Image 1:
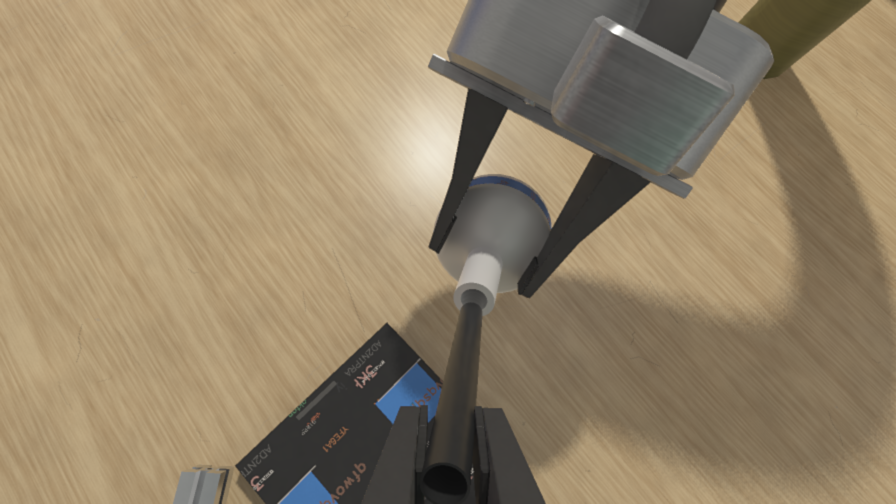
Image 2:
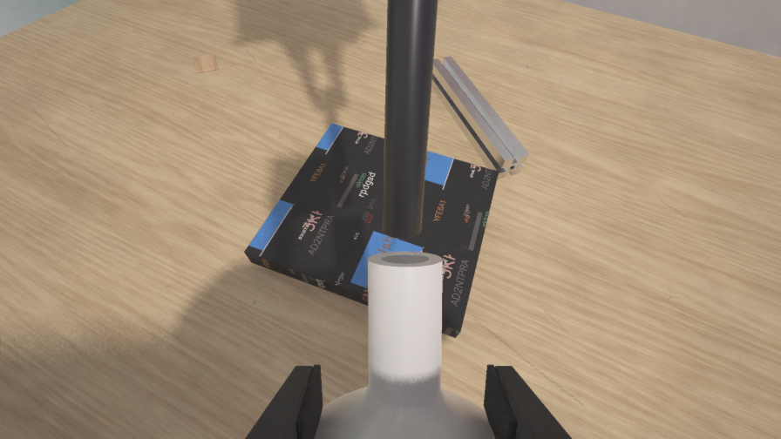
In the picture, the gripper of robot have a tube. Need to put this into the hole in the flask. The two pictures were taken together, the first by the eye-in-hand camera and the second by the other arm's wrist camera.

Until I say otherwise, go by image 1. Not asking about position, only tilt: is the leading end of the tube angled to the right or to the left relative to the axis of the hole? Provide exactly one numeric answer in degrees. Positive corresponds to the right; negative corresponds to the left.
-2
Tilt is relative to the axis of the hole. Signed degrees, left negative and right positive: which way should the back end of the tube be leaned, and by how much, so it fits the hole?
-2°
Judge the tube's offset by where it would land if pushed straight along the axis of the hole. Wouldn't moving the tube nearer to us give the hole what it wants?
Yes
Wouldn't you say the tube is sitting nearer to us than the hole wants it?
No
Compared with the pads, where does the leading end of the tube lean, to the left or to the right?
right
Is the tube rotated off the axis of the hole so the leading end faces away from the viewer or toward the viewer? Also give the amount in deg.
away, 19°
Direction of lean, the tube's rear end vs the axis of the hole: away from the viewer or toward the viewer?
toward
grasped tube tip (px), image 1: (471, 313)
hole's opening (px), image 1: (473, 300)
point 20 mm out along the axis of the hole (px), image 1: (464, 331)
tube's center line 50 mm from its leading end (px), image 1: (461, 375)
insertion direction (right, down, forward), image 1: [0.22, -0.46, 0.86]
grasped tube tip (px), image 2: (401, 229)
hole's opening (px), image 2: (405, 258)
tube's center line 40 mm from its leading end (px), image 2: (410, 40)
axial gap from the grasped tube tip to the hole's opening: 6.7 mm
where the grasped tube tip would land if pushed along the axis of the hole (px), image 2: (401, 257)
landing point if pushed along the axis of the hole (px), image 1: (473, 303)
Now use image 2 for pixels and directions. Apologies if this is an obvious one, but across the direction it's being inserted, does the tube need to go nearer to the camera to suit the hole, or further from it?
nearer
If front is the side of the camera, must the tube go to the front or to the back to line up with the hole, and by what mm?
To the front, 1.5 mm.
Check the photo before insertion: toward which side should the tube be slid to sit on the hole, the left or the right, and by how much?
The right, 0.8 mm
